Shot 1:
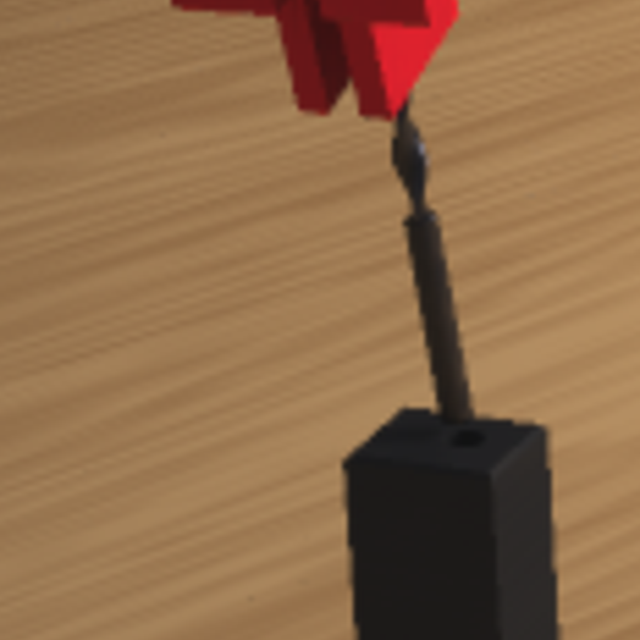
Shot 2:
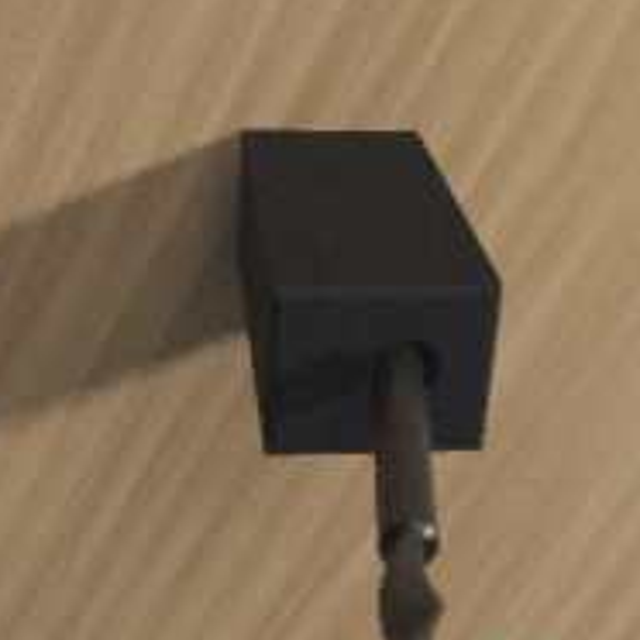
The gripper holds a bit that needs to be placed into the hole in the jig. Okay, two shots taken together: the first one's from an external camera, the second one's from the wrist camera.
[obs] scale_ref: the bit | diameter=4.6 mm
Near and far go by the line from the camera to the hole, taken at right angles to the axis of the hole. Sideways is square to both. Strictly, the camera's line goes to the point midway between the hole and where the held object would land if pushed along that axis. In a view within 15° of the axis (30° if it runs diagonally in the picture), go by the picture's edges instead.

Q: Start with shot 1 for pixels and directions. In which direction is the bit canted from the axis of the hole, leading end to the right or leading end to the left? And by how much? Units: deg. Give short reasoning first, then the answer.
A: Leading end at [457, 420]
30 mm back along its center line: [418, 206]
If it were straight, that would be at [444, 207]
The difference has a component of 26.1 px to the left
At about 7.66 px/mm, that's 26.1 / 7.66 = 3.4 mm
Its back end leans asin(3.4 / 30) = 7° that way, so its leading end points to the right
Answer: Right, 7°

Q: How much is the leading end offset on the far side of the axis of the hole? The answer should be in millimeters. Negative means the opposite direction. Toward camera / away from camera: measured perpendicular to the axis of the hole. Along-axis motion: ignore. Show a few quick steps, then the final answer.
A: Shot 1: leading end at [457, 420], hole at [463, 438]
Shot 2: leading end at [395, 363], hole at [407, 369]
Let g be the gap along the axis, d the offset away from shot 1's camera, and s the offset to the right in shot 1
s ≈ -0.6 mm
In shot 1 it looks 2.5 mm out along the axis: 0.92 g + 0.39 d = 2.5
In shot 2 it looks -0.9 mm out along the axis: 0.52 g - 0.85 d - 0.07 s = -0.9
Solving: g = 1.8 mm, d = 2.2 mm
Answer: 2.2

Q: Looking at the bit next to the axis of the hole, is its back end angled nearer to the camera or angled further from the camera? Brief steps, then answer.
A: Leading end at [457, 420]
30 mm back along its center line: [418, 206]
If it were straight, that would be at [444, 207]
The difference has a component of 4.9 px further from the camera
At about 2.6 px/mm, that's 4.9 / 2.6 = 1.9 mm
Its back end leans asin(1.9 / 30) = 4° that way, so its leading end points nearer to the camera
Answer: Further
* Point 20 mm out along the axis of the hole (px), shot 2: [449, 490]
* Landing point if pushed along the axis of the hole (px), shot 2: [392, 353]
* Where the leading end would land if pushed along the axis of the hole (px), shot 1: [458, 432]
